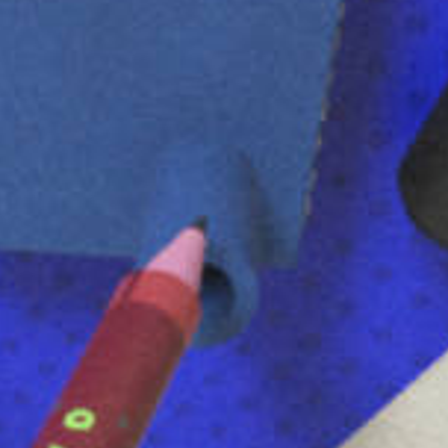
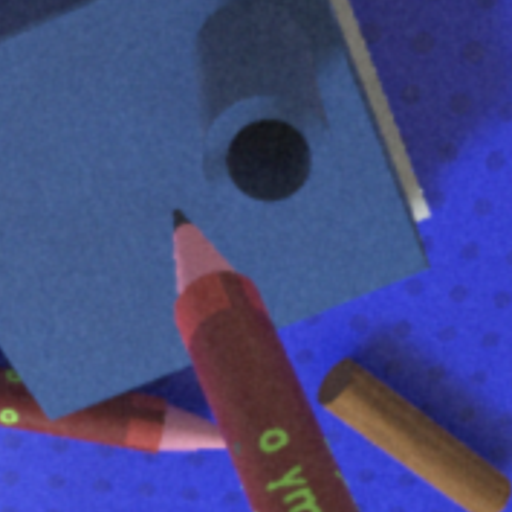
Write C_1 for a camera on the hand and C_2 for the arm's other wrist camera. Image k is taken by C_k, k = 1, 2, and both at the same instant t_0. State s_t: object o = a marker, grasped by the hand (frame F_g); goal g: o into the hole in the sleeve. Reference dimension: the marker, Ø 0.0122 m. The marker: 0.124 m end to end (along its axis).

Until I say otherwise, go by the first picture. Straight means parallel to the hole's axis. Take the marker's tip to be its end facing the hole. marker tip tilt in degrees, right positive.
15
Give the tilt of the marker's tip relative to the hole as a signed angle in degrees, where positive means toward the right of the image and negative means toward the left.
+15°
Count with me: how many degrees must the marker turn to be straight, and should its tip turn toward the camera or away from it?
7 degrees, away from the camera.
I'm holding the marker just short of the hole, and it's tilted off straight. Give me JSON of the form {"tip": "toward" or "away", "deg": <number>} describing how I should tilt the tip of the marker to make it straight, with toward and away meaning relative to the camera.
{"tip": "away", "deg": 7}
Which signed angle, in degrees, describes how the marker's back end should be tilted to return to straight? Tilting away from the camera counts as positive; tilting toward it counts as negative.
-7°
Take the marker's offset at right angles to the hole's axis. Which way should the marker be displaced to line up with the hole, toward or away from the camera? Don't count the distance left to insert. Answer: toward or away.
away
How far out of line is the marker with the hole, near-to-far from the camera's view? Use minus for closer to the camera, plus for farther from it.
-15.1 mm
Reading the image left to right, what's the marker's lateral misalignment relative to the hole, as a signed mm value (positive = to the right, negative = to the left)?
+0.7 mm
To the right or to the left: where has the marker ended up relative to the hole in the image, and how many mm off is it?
To the right, 0.7 mm
